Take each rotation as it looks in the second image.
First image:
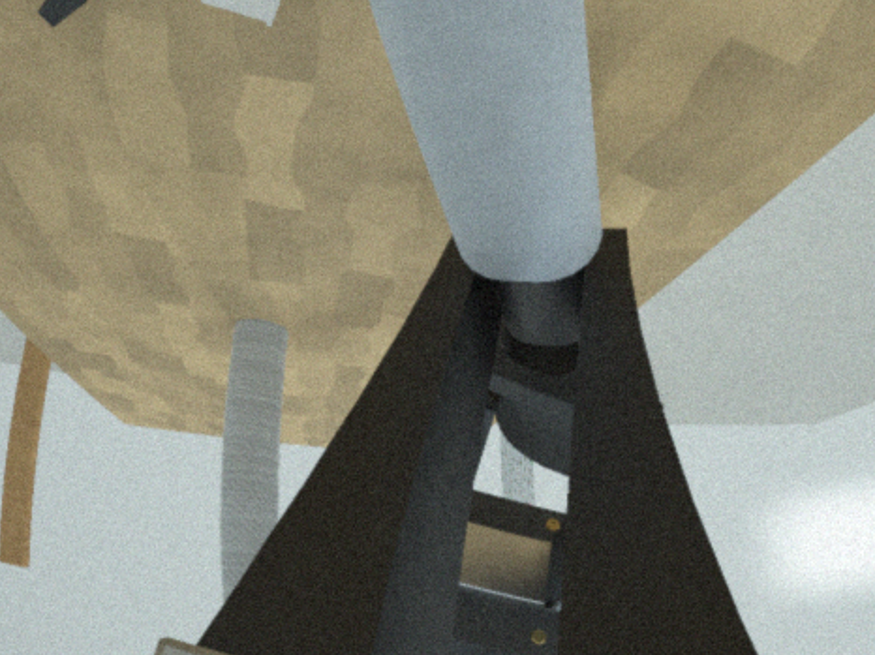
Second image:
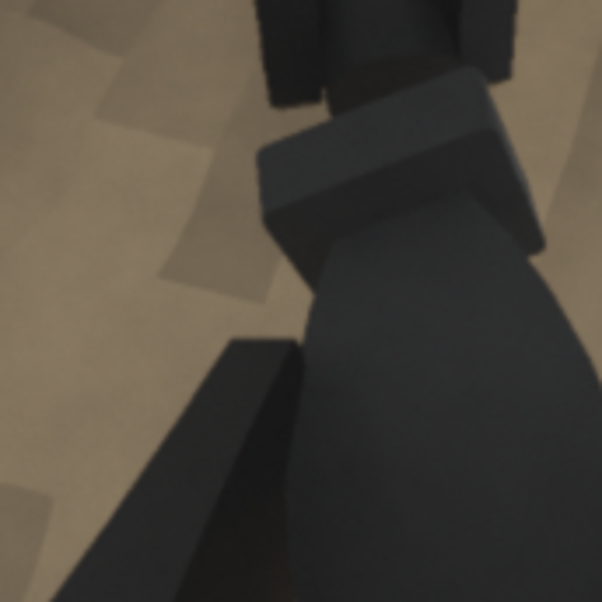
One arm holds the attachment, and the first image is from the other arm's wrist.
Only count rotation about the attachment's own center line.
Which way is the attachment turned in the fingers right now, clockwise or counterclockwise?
counterclockwise

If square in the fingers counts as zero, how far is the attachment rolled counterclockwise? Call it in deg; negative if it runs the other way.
12
